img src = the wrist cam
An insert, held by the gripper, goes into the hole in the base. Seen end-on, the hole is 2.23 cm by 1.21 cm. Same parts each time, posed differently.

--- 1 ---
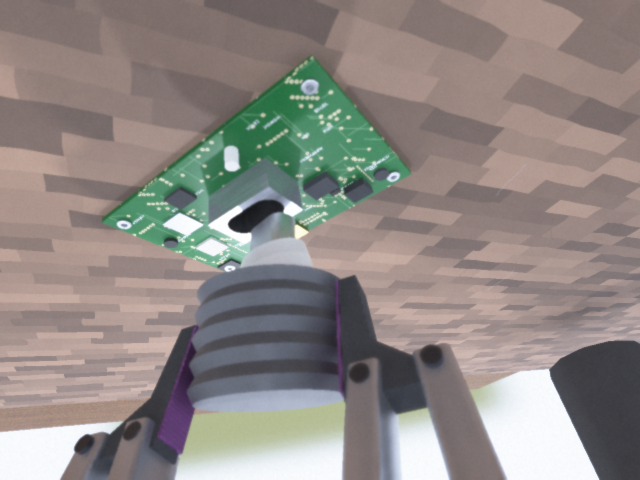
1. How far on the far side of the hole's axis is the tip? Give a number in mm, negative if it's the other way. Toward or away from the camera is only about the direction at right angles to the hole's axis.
1
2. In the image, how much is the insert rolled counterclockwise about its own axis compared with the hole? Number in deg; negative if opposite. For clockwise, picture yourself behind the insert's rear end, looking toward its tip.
15
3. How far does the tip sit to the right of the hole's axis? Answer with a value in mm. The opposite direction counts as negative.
5
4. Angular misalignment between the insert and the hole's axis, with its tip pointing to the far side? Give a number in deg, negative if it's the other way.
-4
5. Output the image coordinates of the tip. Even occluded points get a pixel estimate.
x=272, y=225
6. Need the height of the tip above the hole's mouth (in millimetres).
4 mm

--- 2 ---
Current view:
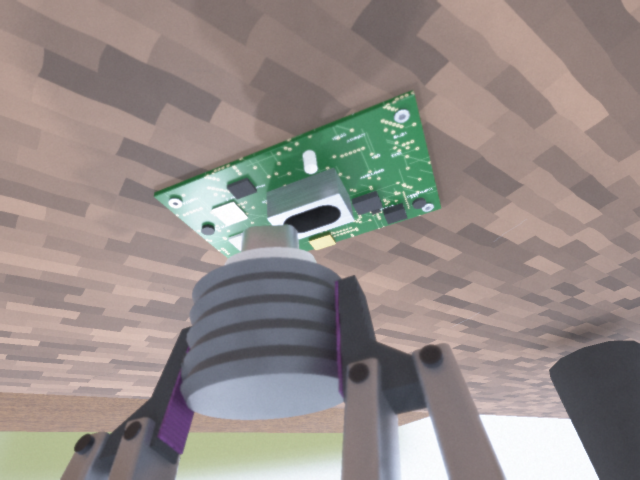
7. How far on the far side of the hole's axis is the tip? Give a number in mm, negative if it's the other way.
-3
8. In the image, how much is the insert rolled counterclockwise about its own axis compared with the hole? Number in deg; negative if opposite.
-23
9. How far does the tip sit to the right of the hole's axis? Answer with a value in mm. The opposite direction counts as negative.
-15
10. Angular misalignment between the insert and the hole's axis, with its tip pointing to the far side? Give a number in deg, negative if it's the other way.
2
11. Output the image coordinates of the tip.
x=269, y=233
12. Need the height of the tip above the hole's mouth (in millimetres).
7 mm

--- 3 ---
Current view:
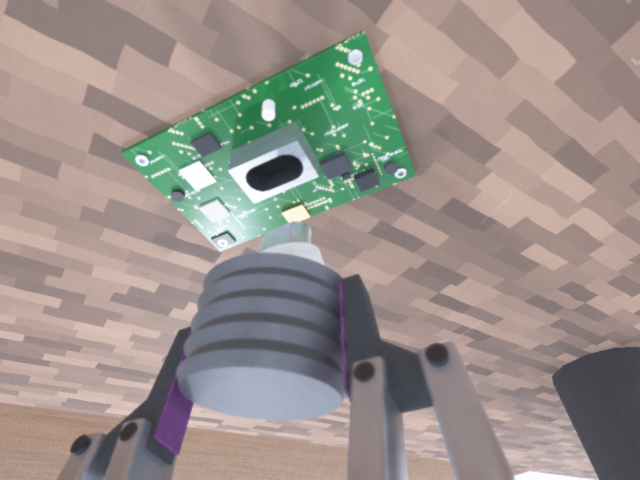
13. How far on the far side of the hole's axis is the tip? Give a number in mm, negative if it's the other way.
12
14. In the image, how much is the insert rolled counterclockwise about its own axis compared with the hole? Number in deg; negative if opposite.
12
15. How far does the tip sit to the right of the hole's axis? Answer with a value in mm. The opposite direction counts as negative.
5
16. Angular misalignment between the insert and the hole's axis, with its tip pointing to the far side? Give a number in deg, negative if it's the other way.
-5
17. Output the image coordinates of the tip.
x=286, y=234
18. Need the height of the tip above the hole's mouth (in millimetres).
19 mm

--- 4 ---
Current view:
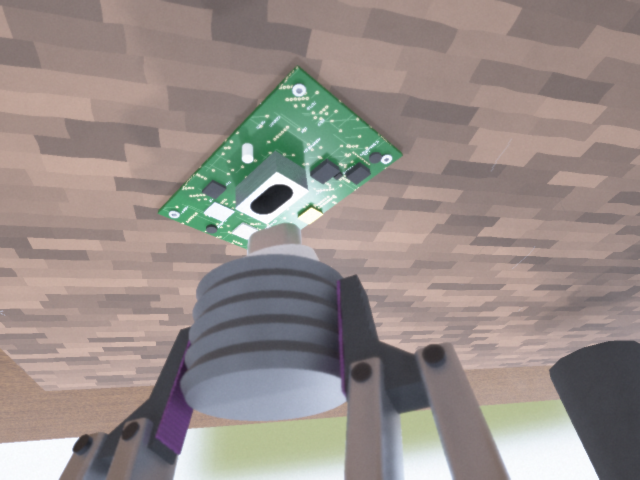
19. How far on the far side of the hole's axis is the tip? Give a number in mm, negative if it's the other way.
-15
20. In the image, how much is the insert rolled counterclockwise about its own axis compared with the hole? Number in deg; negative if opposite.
-23
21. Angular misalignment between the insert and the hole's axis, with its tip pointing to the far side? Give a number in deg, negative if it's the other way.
3
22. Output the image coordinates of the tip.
x=274, y=234
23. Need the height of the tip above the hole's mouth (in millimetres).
29 mm

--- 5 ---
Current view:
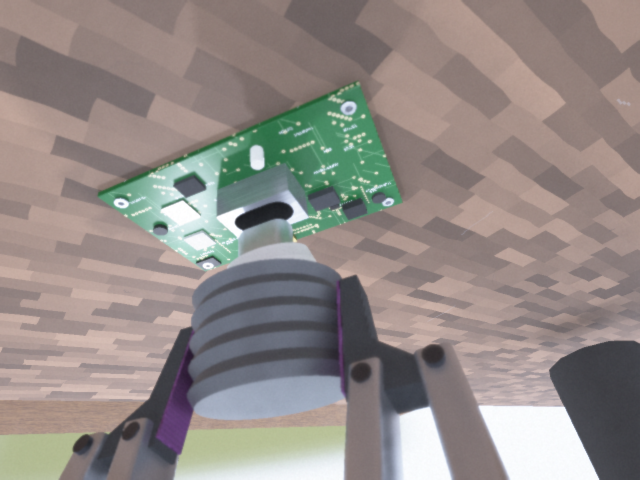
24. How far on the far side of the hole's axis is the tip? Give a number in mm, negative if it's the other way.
0
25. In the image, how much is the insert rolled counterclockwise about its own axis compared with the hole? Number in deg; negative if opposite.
0
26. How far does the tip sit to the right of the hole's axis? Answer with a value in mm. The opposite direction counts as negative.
0
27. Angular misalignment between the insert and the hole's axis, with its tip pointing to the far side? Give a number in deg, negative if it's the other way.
0
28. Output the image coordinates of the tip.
x=264, y=231
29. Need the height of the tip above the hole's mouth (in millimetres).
6 mm

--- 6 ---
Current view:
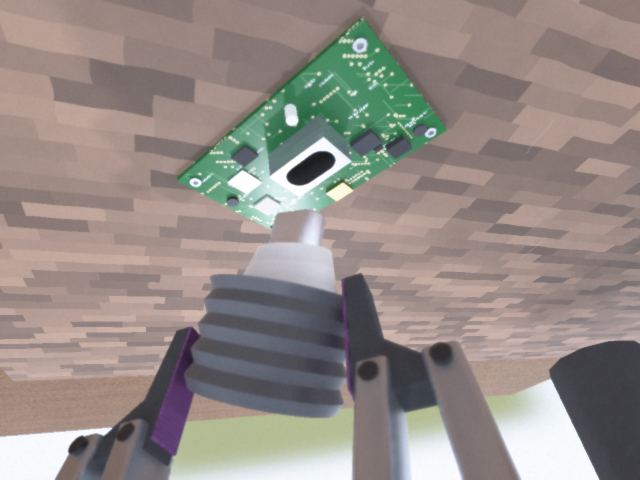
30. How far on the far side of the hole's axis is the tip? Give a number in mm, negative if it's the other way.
-11
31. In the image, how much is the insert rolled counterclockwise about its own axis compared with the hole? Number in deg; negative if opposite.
0
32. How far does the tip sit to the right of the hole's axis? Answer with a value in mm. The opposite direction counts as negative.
-6
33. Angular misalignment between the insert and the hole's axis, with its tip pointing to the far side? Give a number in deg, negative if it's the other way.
-17
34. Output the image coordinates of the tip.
x=300, y=216
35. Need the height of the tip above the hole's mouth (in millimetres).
31 mm

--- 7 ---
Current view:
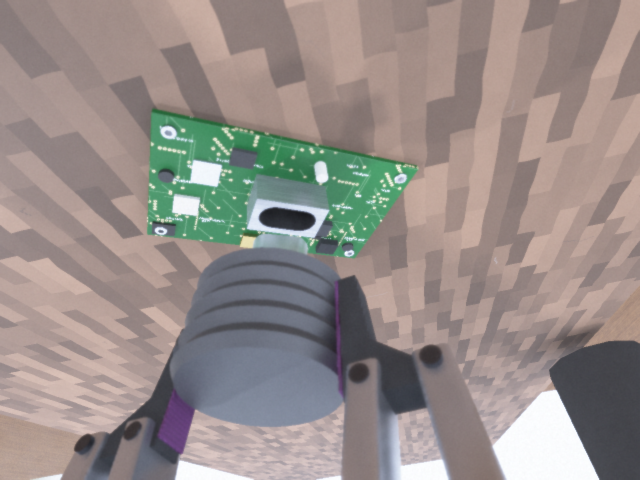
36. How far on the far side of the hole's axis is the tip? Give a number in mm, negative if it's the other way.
-1
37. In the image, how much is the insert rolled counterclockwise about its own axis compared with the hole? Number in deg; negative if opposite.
13
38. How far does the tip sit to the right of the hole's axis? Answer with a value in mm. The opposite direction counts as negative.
-3
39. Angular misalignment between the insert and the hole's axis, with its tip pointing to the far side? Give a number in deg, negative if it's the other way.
11
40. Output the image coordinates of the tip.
x=280, y=244
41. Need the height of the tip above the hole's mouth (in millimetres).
12 mm

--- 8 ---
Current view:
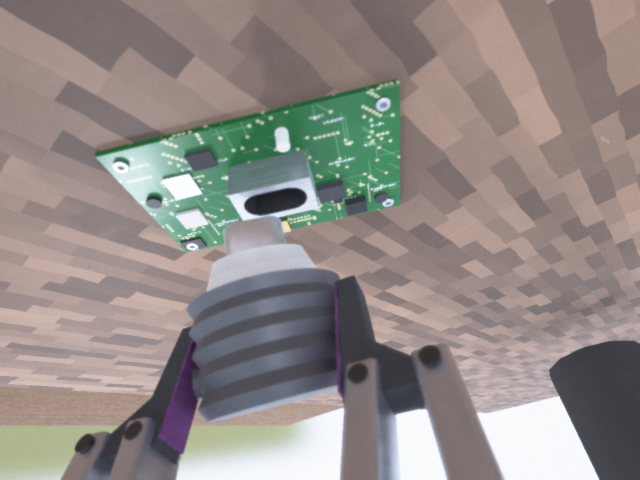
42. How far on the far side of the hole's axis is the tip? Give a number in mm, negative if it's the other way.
1
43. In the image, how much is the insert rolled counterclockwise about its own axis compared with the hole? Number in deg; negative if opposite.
-12
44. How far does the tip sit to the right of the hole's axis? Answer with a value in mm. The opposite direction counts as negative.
-9
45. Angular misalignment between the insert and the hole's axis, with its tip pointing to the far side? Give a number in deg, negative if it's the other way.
-9
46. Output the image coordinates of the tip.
x=252, y=224
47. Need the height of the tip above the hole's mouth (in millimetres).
8 mm
